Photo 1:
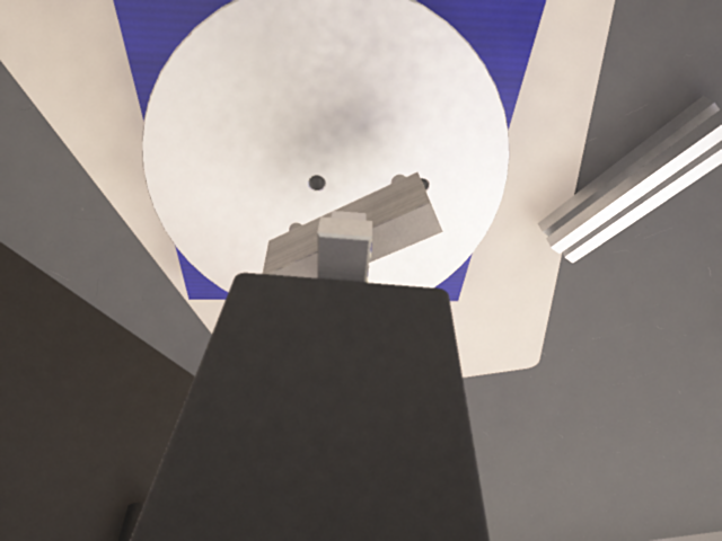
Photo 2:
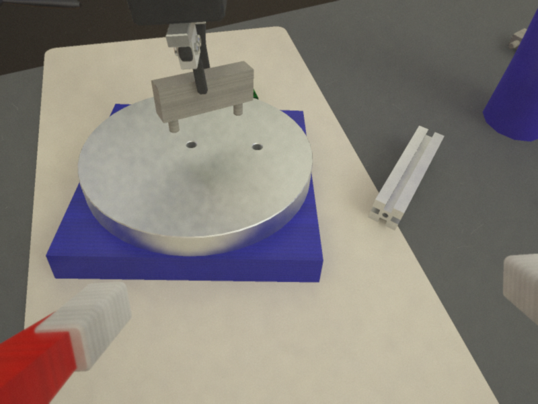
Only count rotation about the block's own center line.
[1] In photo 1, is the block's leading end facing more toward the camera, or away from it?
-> Away
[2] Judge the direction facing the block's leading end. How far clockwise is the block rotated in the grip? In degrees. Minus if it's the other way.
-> 29
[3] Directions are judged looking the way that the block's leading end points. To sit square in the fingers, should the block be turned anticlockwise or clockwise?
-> Clockwise
